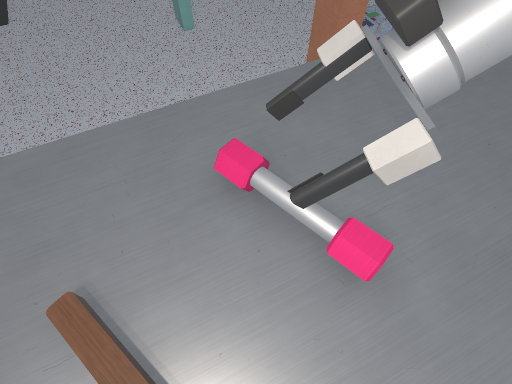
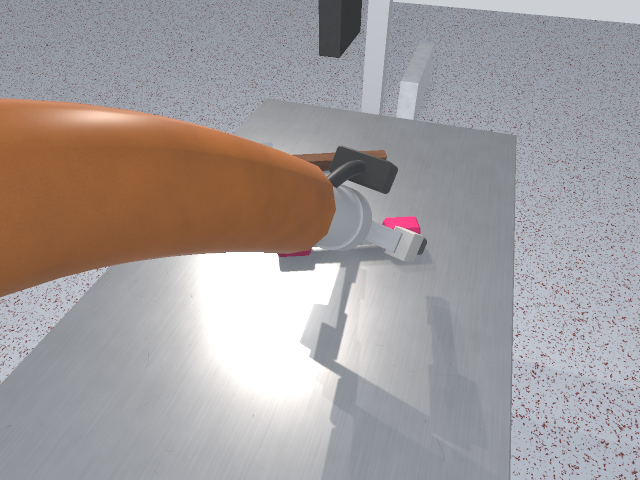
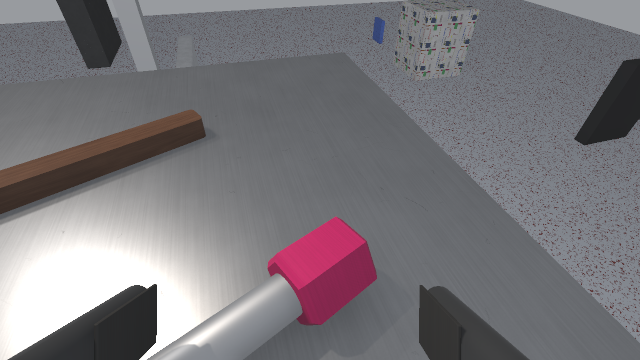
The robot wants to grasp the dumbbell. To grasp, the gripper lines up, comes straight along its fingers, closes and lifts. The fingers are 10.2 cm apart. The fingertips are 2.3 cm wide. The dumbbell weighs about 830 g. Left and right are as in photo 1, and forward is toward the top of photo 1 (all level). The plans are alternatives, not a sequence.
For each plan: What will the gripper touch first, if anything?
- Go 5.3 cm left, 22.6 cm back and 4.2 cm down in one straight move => The dumbbell
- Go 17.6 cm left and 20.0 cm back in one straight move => Nothing
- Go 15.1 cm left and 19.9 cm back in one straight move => Nothing
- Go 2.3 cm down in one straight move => The dumbbell
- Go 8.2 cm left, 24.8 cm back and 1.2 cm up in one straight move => Nothing
